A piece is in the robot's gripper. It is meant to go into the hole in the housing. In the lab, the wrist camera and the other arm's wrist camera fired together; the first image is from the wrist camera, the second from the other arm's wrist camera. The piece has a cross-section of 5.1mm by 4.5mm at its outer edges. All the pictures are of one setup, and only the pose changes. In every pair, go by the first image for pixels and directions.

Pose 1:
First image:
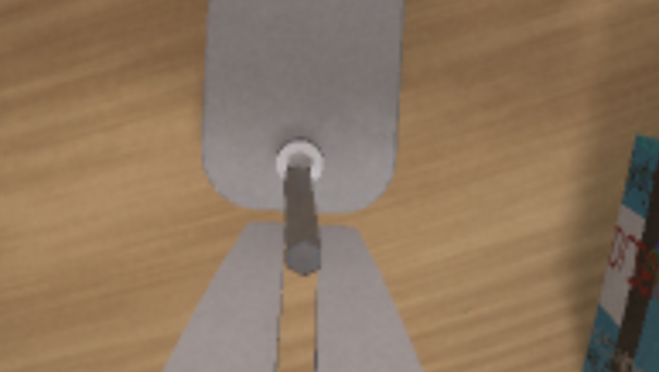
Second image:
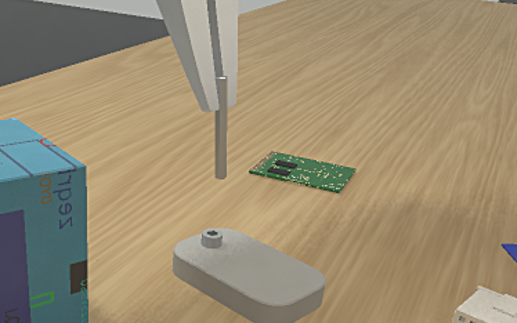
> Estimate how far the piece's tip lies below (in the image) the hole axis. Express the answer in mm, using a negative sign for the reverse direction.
-2
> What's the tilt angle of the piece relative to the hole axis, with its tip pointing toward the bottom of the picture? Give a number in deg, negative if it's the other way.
-5
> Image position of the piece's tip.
[297, 179]

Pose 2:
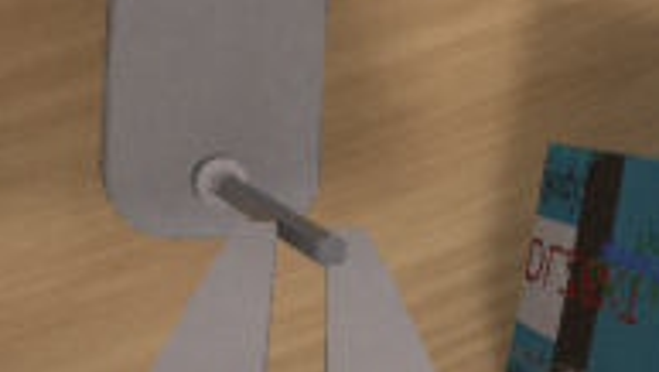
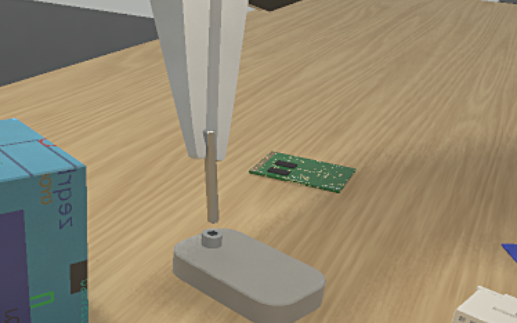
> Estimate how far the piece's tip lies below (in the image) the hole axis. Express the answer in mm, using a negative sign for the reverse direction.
0
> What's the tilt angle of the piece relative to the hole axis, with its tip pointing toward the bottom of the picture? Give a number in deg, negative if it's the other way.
-4
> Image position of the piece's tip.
[229, 188]

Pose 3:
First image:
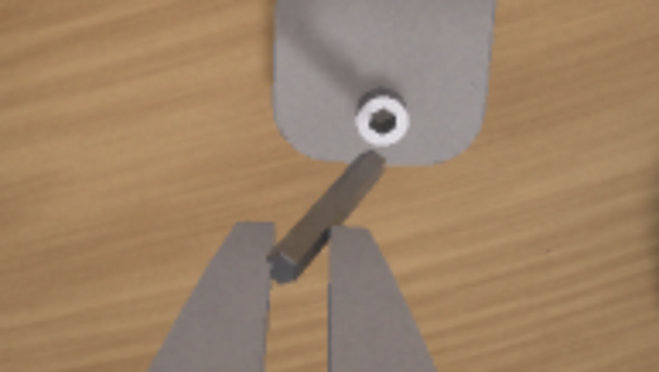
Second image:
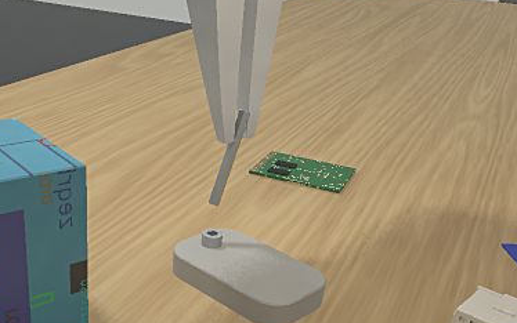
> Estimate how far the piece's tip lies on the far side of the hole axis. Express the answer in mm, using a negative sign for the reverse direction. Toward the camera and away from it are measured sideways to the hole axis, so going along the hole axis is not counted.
2
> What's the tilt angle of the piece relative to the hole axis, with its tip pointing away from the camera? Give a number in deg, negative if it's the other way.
4
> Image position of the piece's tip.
[372, 162]

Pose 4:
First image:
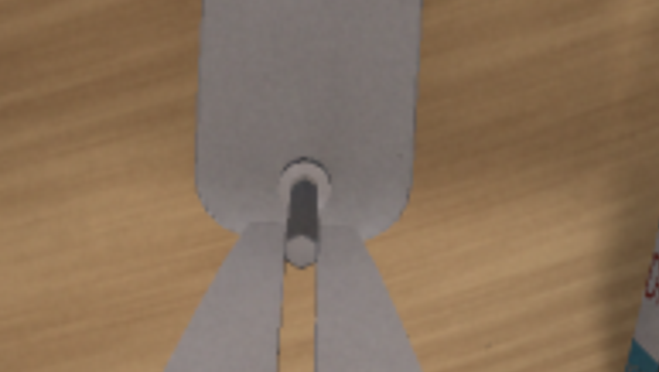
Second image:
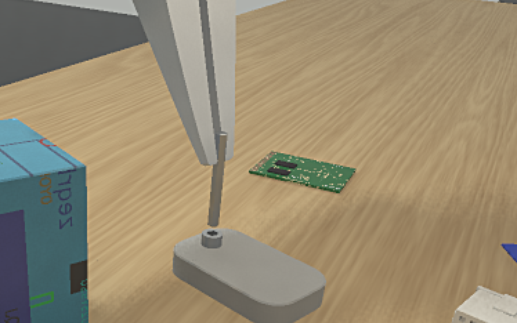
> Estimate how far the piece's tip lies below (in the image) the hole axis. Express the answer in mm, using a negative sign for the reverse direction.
0
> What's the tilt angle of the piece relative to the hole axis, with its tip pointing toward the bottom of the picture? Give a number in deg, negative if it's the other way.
0
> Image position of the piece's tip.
[304, 192]

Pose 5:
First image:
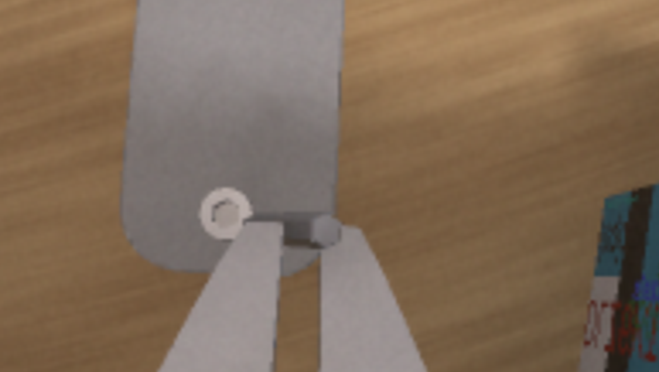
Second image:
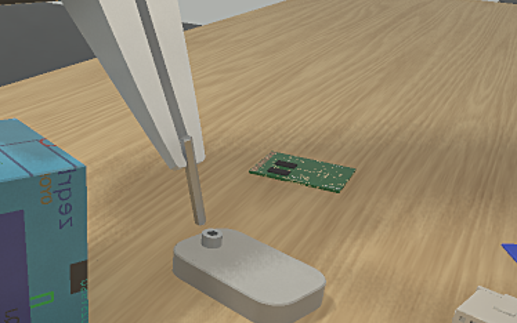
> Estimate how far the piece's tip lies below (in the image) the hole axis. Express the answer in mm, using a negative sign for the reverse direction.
3
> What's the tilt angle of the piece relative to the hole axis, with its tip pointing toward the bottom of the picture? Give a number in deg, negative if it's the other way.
-2
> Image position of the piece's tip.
[254, 228]

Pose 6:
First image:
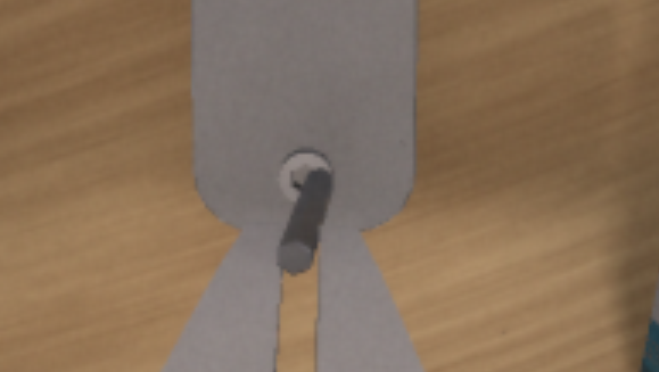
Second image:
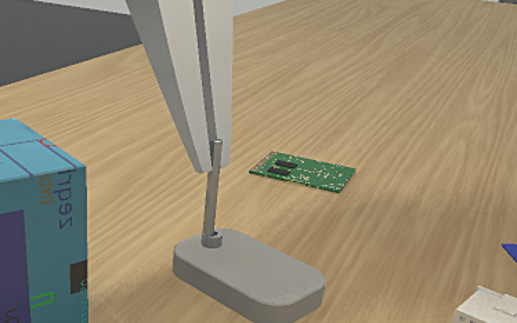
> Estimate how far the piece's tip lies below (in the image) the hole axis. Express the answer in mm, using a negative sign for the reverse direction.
0
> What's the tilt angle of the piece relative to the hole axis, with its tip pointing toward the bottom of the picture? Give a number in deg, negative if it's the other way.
-4
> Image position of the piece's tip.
[320, 181]
